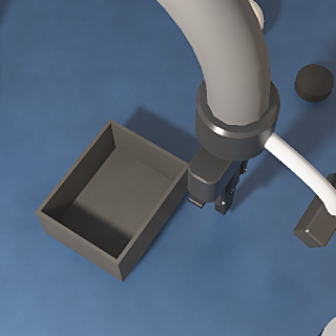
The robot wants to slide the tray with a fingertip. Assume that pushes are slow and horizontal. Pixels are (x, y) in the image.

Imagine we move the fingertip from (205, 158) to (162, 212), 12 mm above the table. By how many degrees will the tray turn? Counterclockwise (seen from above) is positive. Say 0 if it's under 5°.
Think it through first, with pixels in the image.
In the image, it goes mostly down.
The center of mass is at (117, 202).
The push's line passes right of the center of mass.
Pushing down, right of the center of mass, turns it clockwise.
Answer: -23
